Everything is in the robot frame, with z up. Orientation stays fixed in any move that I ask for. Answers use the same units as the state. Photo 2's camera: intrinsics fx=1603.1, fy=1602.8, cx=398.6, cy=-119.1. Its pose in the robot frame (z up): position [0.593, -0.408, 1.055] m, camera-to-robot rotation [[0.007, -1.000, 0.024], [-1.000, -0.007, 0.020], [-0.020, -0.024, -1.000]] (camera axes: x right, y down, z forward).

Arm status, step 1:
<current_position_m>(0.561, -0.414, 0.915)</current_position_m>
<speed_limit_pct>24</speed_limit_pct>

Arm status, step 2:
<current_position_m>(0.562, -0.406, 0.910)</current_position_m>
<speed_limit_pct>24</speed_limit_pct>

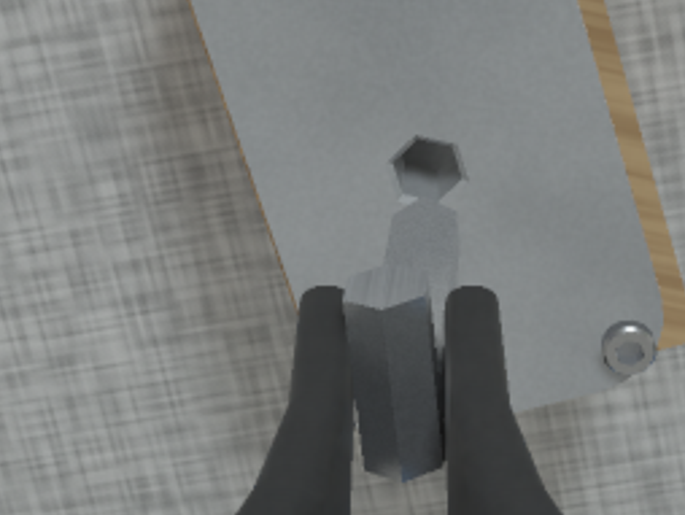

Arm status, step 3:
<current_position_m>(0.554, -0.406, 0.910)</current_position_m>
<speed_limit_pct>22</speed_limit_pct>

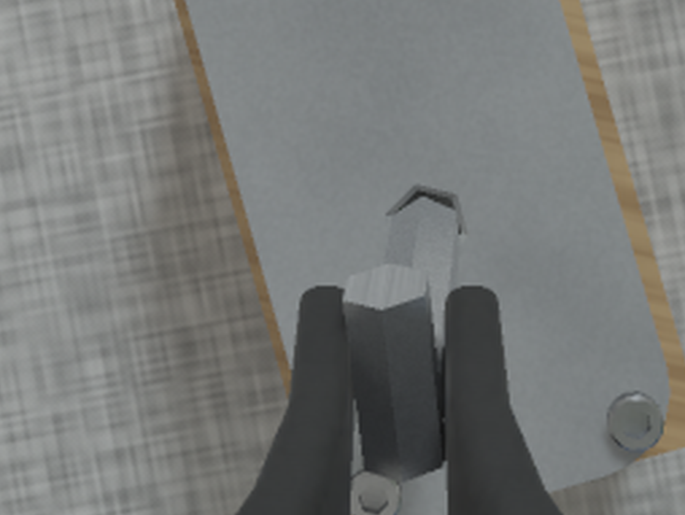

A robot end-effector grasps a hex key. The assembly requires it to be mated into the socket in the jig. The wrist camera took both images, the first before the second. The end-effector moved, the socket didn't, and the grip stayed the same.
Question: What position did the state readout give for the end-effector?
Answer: (0.554, -0.406, 0.910)

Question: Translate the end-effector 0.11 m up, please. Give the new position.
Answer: (0.554, -0.406, 1.020)

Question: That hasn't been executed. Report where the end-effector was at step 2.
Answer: (0.562, -0.406, 0.910)
